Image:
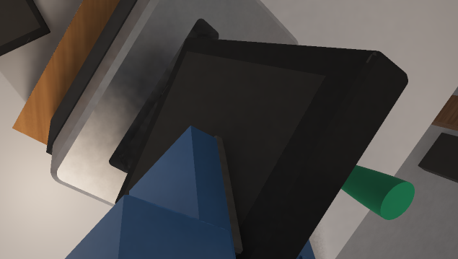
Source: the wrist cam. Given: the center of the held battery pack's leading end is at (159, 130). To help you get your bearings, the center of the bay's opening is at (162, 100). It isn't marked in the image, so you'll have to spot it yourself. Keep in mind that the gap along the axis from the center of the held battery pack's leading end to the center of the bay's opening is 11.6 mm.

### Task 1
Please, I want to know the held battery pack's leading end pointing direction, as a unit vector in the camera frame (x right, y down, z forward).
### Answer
[-0.33, -0.40, 0.85]

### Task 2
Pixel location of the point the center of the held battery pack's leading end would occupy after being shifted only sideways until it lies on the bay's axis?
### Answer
(173, 108)

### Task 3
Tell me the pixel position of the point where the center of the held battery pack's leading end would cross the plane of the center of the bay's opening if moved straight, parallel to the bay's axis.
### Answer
(149, 121)

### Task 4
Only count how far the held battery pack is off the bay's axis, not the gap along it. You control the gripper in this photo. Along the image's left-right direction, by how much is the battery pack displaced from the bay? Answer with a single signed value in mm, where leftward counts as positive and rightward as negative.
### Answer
+4 mm

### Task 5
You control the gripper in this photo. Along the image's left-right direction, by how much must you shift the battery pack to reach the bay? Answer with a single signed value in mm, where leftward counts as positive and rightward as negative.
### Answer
-4 mm

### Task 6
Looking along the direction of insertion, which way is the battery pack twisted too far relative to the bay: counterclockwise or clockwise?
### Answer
counterclockwise

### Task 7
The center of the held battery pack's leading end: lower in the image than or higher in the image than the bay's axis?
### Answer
Lower

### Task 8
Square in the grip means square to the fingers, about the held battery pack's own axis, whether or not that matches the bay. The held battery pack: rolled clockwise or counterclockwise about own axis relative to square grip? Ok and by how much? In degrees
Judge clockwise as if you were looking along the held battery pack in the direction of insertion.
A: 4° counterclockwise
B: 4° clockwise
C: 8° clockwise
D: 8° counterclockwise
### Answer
A

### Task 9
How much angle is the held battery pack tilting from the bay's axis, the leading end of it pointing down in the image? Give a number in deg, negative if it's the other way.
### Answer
-1

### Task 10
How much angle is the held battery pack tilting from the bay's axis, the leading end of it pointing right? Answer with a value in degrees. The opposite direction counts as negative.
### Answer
-2

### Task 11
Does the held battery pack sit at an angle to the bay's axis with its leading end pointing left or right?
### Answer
Left
